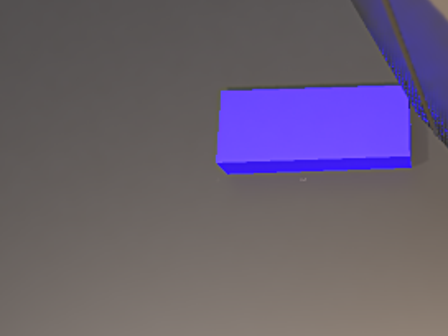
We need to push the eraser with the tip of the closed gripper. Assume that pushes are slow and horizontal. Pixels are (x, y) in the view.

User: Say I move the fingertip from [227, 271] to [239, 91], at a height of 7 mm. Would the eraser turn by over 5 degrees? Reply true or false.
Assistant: true
